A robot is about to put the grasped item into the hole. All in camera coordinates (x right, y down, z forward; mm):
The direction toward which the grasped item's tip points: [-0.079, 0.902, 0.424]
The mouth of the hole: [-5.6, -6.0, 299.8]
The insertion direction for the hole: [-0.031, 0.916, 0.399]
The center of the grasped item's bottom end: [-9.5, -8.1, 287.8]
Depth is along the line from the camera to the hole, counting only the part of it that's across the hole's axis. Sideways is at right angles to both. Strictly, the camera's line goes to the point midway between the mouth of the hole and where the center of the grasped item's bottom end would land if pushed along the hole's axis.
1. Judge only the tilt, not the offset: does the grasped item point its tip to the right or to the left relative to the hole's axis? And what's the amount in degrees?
3 degrees left
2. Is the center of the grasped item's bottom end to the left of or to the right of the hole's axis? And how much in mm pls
4.3 mm left
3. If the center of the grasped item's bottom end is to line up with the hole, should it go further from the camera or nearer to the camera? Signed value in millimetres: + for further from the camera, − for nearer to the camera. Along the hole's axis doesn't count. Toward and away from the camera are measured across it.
10.1
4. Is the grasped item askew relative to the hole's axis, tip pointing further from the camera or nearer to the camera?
further
